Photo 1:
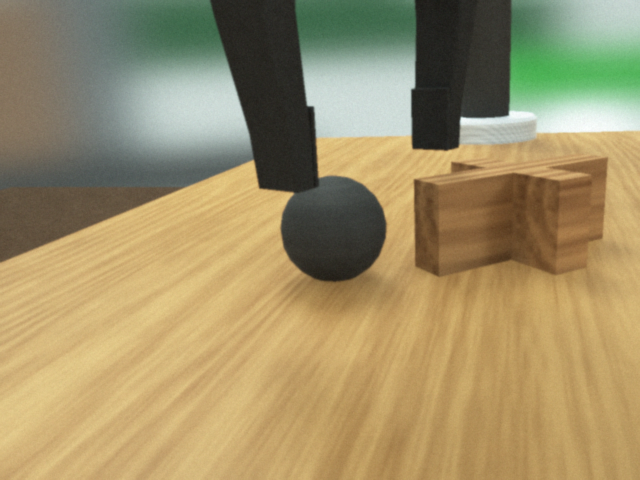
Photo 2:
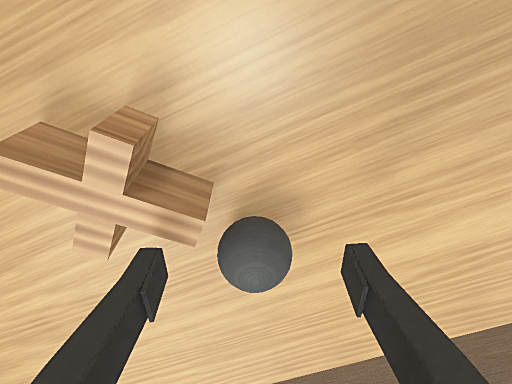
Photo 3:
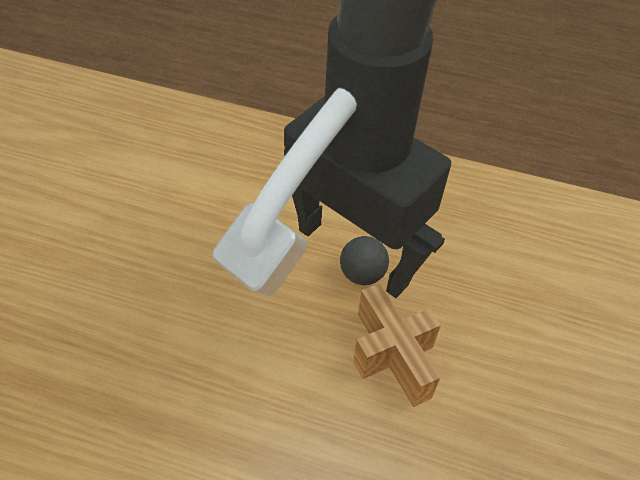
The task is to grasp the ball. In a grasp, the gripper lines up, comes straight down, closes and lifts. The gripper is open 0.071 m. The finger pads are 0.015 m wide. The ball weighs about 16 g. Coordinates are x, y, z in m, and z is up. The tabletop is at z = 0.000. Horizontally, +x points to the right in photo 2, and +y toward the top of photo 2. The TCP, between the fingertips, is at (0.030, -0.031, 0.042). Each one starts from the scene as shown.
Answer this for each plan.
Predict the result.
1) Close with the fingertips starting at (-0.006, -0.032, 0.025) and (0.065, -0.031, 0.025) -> A finger hits the cross-shaped part on the way in.
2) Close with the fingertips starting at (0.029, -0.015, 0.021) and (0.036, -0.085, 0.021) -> It's held firmly, and lifts cleanly.
